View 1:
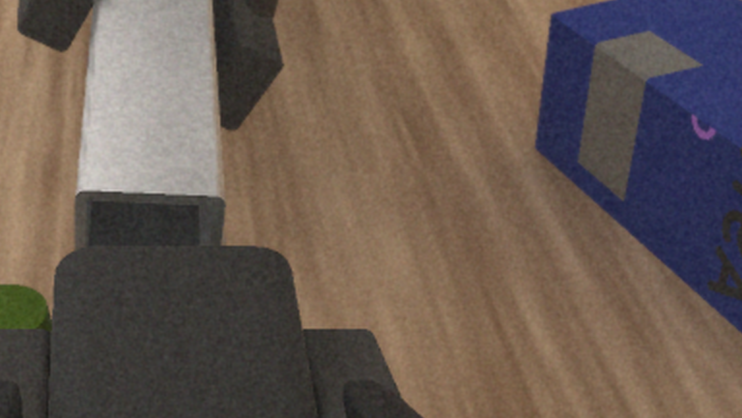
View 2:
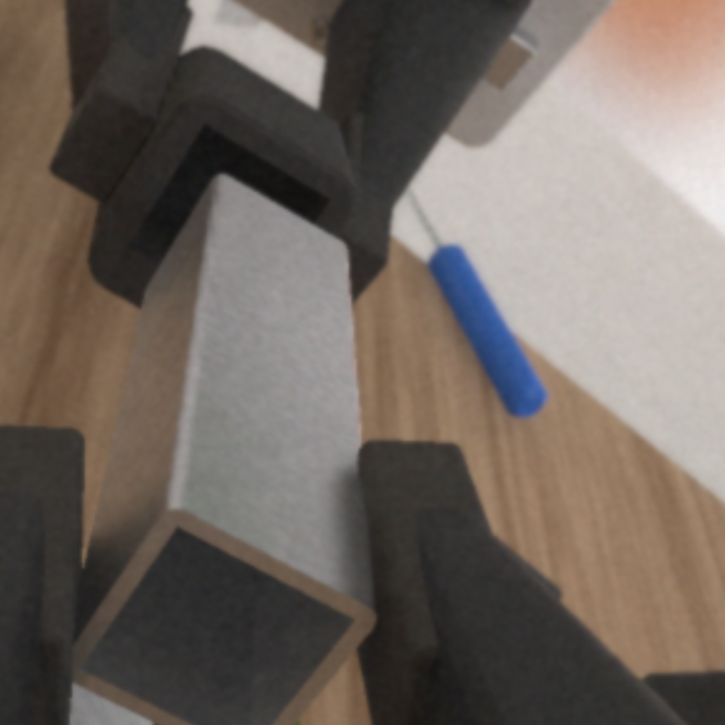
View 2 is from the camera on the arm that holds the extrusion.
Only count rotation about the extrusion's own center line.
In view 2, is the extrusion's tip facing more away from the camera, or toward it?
away

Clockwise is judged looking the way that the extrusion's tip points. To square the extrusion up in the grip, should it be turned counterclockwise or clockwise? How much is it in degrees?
counterclockwise, 26.8°

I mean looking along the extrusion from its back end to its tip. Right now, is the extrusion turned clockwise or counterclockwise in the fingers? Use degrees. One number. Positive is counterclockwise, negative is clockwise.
-26.8

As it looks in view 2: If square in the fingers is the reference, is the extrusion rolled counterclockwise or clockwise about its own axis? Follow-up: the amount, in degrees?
clockwise, 26.8°
